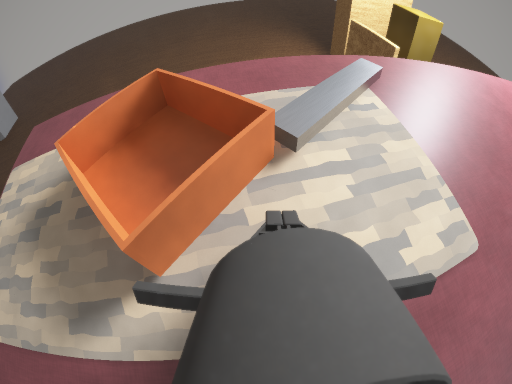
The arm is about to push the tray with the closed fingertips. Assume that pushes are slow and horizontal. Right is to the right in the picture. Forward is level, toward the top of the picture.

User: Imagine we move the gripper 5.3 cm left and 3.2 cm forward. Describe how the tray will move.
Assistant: It slides along with almost no turn.

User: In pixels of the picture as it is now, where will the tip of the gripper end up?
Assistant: (207, 183)

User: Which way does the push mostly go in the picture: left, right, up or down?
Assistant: left

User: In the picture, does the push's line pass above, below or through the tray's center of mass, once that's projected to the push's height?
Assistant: Through it
